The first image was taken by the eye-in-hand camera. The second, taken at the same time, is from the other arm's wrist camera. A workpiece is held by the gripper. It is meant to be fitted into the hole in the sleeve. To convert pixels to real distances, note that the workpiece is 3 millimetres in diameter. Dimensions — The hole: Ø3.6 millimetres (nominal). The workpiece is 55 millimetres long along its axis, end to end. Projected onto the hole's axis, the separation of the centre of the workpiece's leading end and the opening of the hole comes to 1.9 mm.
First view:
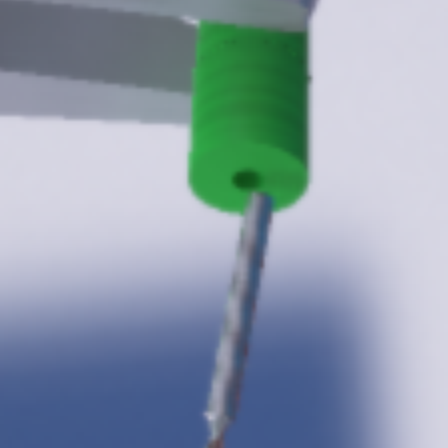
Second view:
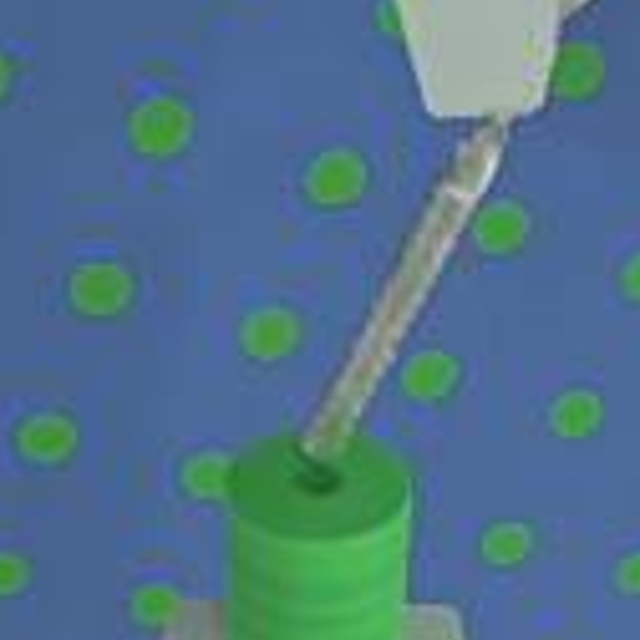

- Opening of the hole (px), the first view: (248, 180)
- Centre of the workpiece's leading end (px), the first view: (261, 194)
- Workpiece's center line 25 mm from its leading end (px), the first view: (220, 422)
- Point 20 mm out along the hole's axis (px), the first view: (242, 340)
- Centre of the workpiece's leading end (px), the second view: (318, 446)
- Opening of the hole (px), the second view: (318, 480)
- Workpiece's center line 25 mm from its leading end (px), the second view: (463, 177)
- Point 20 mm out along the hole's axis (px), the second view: (325, 231)
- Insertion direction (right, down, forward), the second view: [-0.04, 0.79, 0.62]
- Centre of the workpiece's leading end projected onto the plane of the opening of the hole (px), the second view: (317, 467)
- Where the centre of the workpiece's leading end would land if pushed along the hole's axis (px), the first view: (262, 180)

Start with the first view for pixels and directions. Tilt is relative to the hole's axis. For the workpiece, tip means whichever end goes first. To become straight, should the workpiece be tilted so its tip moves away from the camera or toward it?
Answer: It should be tilted so its tip moves away from the camera.

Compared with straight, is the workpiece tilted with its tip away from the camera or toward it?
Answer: It's tilted with its tip toward the camera.

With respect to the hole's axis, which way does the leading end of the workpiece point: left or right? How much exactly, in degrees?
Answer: Right, 8°
